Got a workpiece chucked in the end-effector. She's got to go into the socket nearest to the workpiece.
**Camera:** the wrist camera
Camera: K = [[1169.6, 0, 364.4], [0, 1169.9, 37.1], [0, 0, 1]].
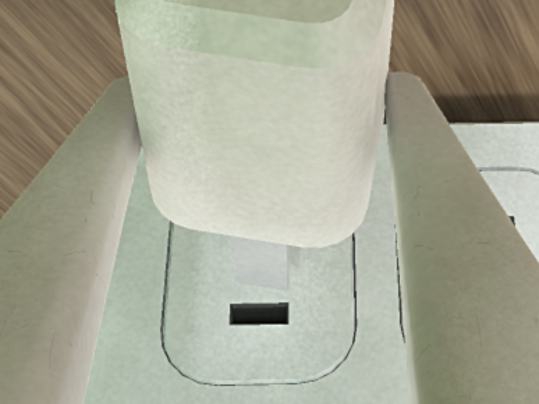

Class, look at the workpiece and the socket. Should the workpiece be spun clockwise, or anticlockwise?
anticlockwise

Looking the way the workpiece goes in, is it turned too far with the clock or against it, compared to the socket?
With it

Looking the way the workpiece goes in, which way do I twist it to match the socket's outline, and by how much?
Counterclockwise, 11°

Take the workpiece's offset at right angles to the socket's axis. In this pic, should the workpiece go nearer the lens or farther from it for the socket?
Farther

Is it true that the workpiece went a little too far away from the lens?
No

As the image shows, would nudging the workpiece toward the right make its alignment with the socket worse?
Yes

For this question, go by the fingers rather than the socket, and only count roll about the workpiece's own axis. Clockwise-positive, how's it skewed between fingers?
+11°

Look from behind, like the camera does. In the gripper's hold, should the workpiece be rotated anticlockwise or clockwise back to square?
It should be rotated anticlockwise by 11 degrees.
